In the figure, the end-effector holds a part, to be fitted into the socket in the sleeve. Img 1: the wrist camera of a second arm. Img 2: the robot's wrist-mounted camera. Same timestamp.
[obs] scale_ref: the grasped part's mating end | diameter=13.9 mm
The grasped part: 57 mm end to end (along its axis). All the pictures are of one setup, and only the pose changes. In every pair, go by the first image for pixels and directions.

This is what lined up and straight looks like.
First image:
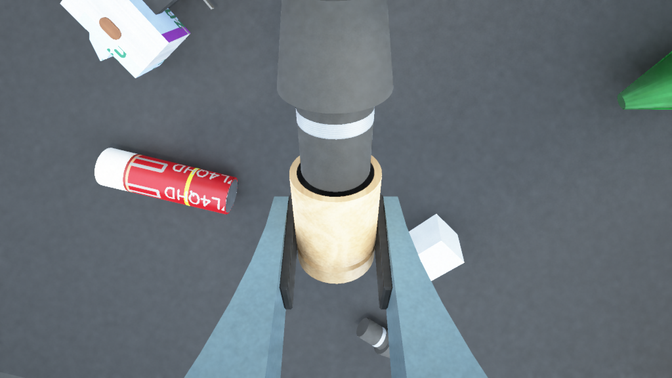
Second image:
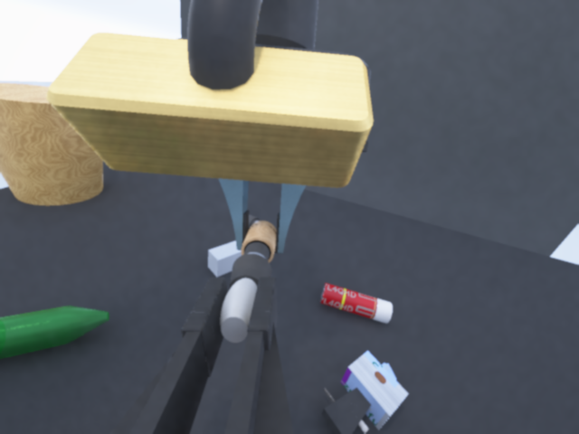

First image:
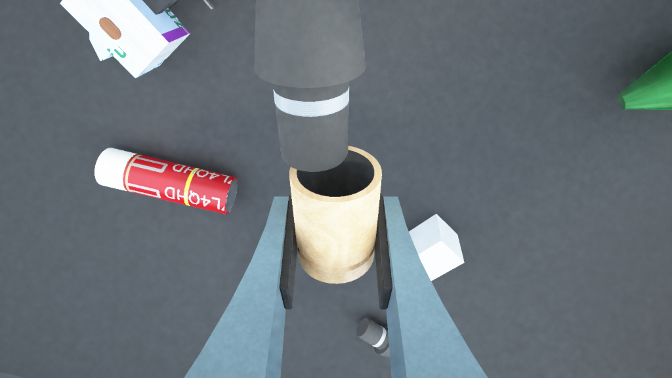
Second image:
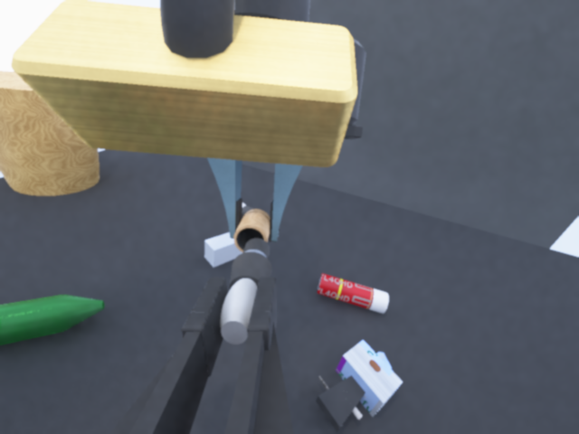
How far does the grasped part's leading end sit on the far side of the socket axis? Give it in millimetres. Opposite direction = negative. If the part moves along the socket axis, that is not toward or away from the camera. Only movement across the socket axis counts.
4.2
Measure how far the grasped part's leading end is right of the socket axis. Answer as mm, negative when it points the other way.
-4.2
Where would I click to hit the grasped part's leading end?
(314, 153)
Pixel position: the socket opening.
(335, 170)
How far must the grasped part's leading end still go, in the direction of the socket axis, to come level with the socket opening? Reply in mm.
1.5 mm

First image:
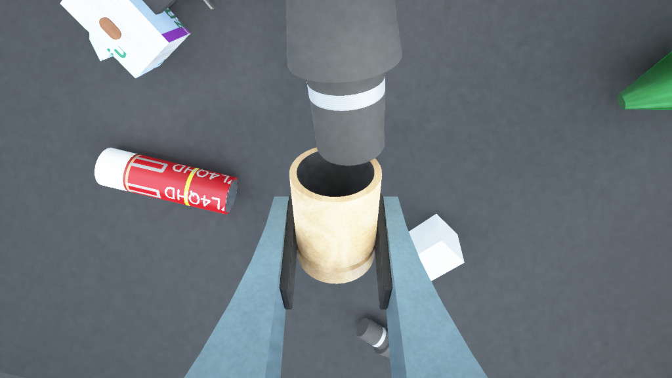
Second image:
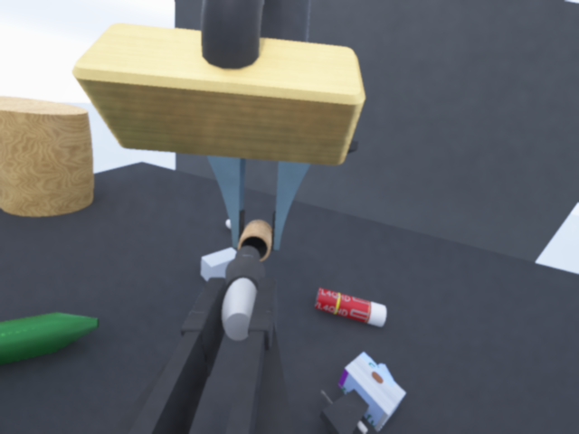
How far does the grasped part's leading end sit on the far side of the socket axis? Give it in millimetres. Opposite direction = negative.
3.9
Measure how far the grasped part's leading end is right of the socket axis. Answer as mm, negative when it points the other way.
3.1
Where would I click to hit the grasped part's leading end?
(351, 145)
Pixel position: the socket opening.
(335, 170)
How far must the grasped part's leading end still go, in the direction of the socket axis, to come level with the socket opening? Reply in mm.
3.5 mm

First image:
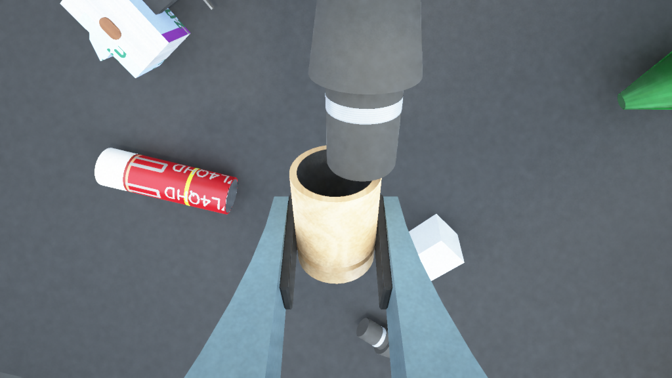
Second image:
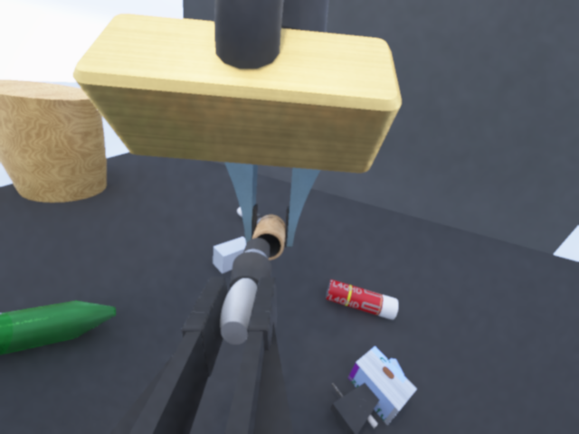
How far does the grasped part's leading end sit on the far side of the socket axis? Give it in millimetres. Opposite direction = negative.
1.4
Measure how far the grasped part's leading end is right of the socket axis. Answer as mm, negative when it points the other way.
5.1
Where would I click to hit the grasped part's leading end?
(360, 162)
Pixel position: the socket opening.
(335, 170)
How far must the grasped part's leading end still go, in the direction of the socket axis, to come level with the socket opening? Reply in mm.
1.1 mm

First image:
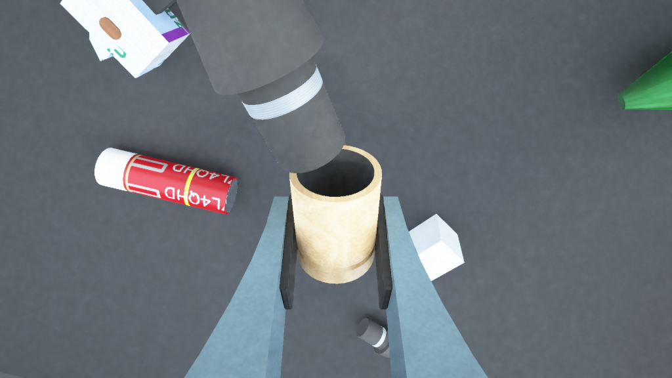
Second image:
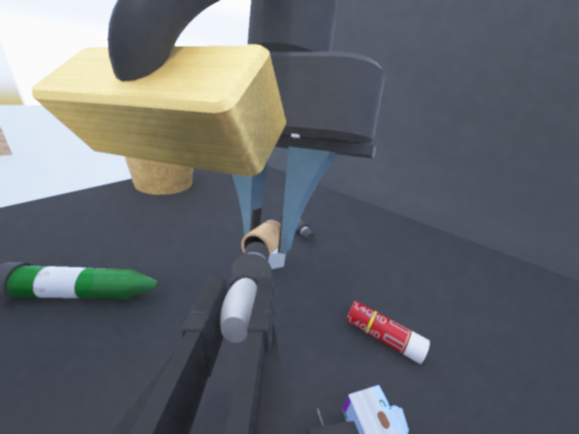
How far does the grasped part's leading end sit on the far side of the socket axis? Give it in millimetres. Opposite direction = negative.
-0.2
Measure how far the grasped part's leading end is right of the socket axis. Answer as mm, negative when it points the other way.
-4.4
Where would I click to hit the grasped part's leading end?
(312, 150)
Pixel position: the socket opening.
(335, 170)
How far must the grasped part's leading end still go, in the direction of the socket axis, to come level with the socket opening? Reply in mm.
5.4 mm

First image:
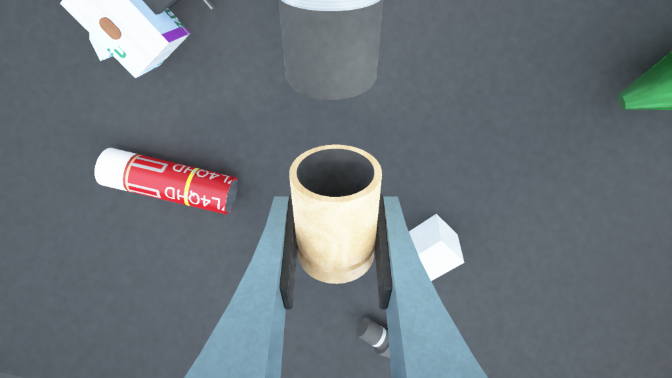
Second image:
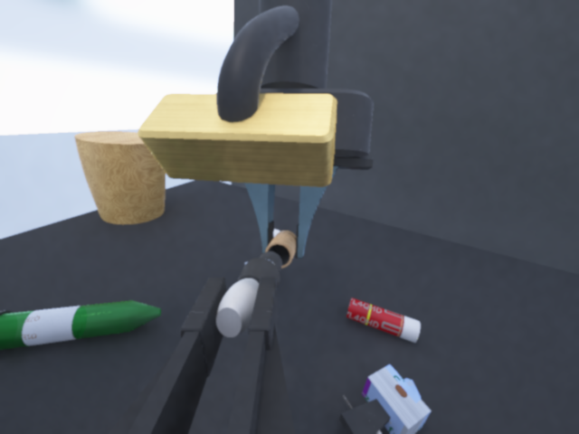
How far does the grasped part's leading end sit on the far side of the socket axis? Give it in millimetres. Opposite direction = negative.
-5.3
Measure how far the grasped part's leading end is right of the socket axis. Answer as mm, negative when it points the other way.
-0.6
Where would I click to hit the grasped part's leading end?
(331, 77)
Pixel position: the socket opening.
(335, 170)
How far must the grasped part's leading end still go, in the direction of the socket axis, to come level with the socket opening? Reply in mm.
22.4 mm
